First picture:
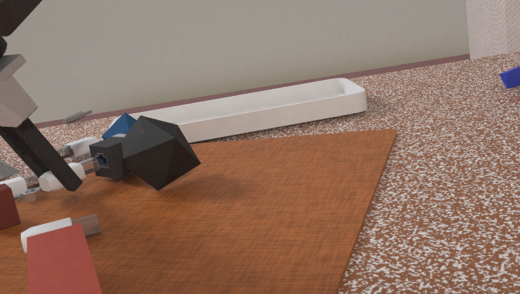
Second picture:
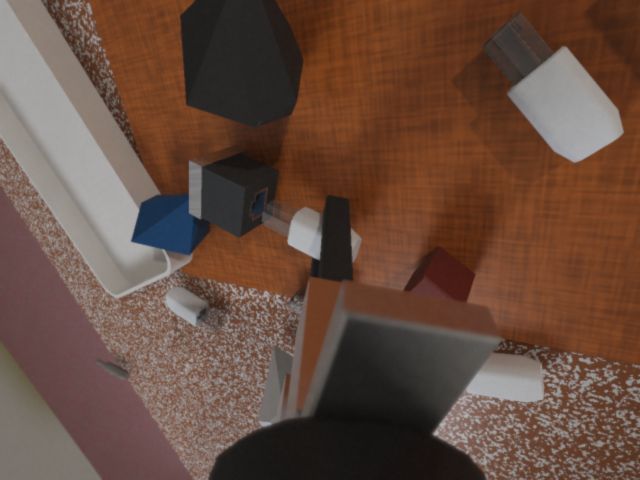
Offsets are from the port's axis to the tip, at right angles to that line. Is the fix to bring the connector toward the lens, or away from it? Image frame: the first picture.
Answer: Toward the lens, 2 mm.
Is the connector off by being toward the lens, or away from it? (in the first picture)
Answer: Away from the lens, 2 mm.
